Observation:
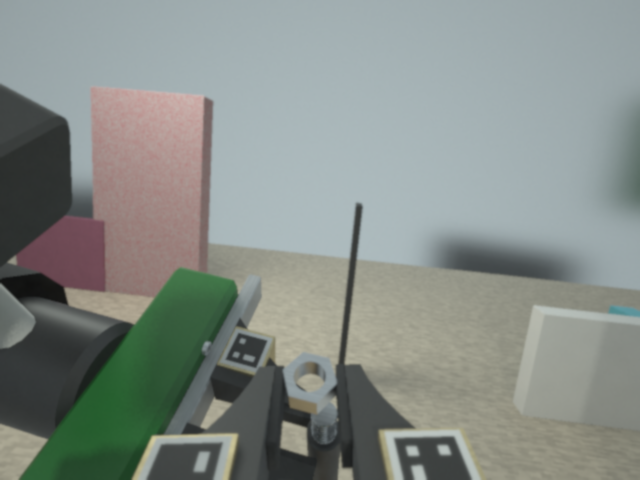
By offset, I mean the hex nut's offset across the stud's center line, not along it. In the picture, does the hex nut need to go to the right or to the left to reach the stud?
It needs to go to the right.

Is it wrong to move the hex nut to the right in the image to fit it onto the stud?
No

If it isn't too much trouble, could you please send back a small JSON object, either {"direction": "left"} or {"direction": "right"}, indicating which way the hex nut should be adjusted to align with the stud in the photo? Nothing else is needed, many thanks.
{"direction": "right"}

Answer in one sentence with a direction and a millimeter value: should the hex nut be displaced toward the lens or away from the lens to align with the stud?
It should be displaced 1.0 mm toward the lens.
